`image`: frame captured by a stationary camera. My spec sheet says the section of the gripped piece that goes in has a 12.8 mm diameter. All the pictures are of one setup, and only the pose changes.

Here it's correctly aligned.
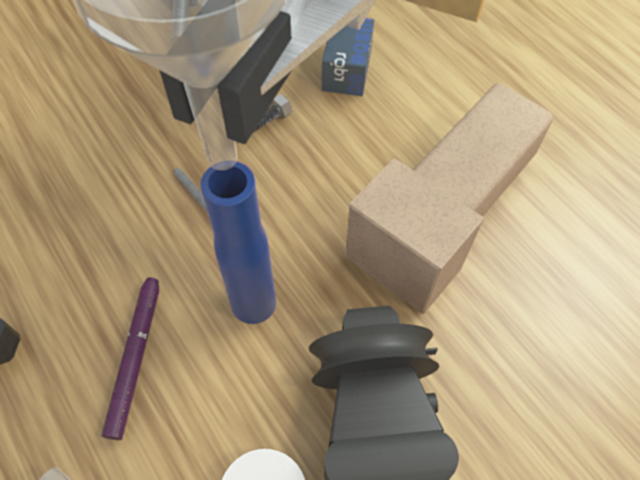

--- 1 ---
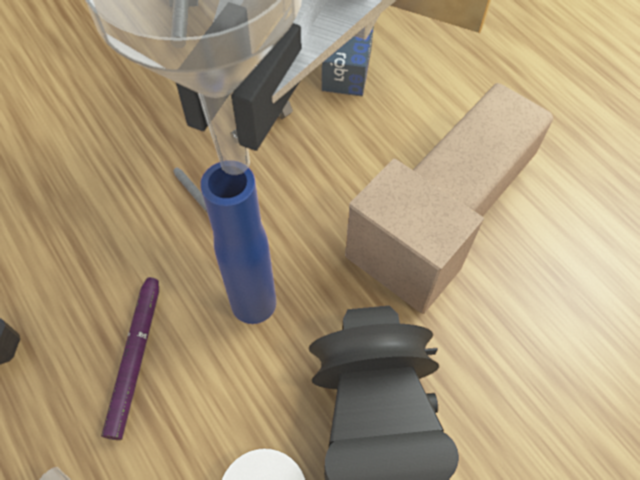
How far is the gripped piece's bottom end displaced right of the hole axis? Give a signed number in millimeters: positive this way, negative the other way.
4.1
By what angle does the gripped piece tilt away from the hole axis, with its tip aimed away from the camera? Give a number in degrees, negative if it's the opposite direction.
0

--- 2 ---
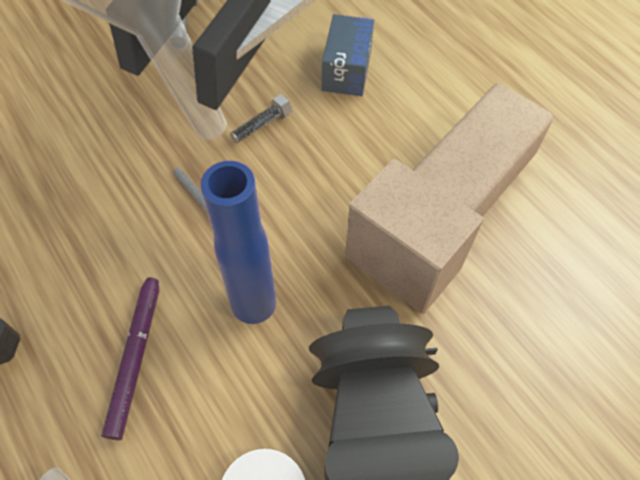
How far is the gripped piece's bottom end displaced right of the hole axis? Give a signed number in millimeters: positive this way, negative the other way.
-1.4
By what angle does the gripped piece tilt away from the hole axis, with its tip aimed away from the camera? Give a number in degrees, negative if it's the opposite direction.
-9

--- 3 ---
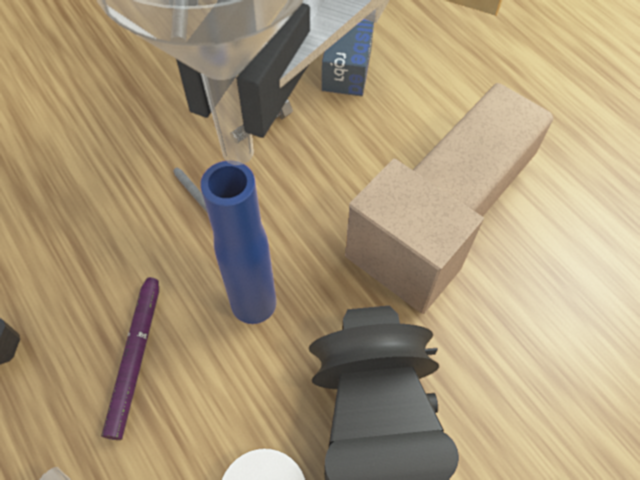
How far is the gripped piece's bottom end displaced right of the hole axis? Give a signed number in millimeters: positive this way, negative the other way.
5.6
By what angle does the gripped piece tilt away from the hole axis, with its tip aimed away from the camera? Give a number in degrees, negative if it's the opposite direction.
0

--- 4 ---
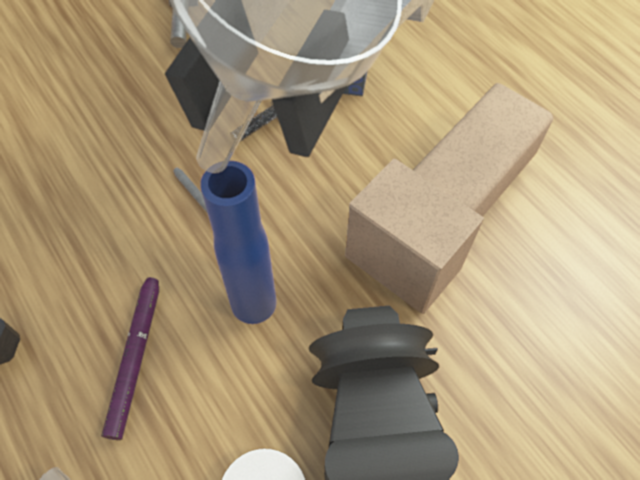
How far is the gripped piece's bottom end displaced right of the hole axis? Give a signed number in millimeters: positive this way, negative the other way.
-3.5
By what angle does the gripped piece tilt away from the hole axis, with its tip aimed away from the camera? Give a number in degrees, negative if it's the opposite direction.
9

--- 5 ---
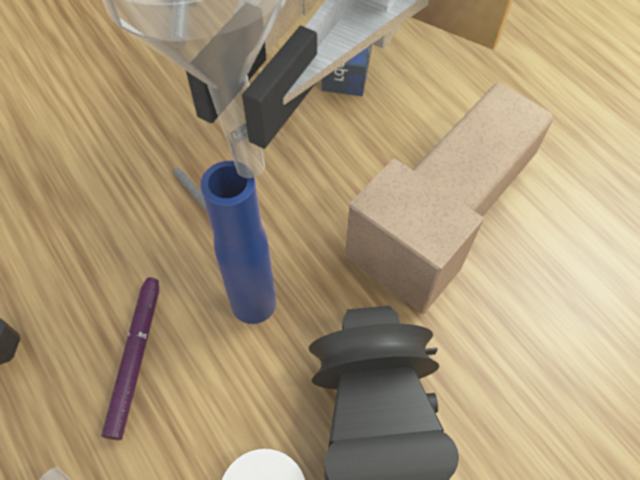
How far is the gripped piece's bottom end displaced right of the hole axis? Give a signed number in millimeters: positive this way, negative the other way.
9.3
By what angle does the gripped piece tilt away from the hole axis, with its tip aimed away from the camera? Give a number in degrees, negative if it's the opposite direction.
-9

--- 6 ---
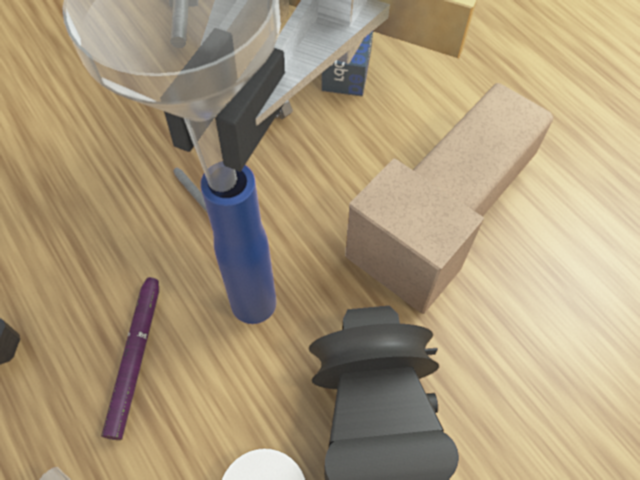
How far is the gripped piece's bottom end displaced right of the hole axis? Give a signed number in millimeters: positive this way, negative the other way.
-1.7
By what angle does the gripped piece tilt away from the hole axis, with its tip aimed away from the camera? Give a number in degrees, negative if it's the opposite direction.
1

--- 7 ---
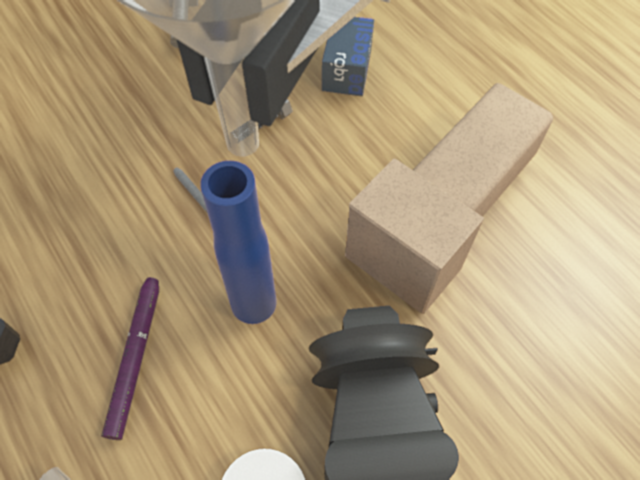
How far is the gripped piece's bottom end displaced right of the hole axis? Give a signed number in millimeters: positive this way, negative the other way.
7.5
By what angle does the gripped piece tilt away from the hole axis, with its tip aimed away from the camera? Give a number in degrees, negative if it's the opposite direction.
0
